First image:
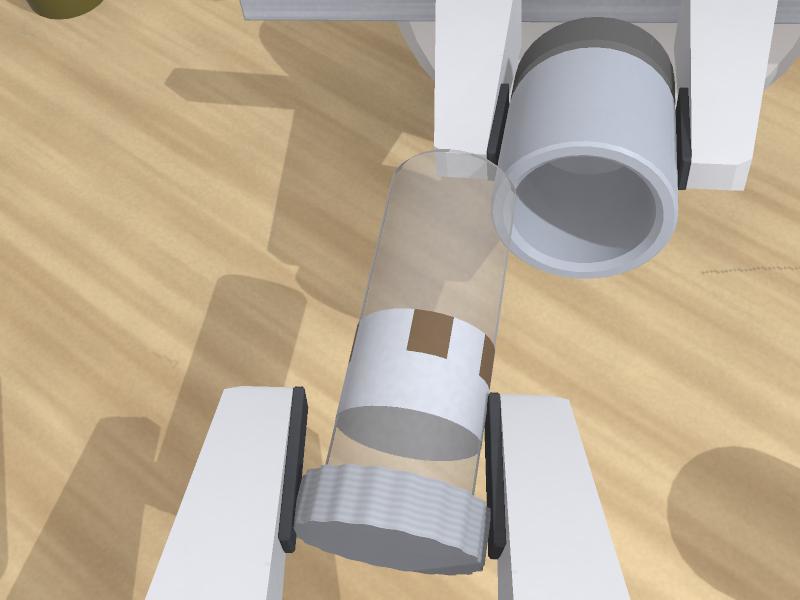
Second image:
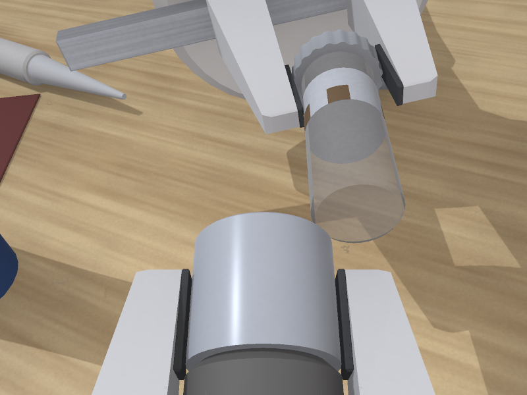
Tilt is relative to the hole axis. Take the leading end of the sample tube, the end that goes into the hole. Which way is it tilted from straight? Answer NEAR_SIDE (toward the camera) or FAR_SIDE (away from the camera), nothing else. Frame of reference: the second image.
NEAR_SIDE
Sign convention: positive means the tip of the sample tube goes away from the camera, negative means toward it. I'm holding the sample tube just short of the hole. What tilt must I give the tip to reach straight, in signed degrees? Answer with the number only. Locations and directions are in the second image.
13
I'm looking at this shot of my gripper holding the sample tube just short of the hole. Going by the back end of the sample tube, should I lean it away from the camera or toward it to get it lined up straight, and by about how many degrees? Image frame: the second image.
Toward the camera, 13°
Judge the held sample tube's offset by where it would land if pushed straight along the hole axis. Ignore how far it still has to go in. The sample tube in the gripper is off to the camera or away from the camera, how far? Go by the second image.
To the camera, 4.5 mm.
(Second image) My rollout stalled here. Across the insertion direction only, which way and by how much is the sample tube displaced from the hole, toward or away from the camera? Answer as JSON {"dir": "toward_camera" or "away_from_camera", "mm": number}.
{"dir": "toward_camera", "mm": 4.5}
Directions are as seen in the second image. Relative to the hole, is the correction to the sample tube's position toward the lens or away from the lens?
Away from the lens
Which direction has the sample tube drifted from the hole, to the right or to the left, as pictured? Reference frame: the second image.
It has drifted to the right.
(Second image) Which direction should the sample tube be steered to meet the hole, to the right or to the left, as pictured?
It should be steered to the left.
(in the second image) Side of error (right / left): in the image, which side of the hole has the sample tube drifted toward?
Right
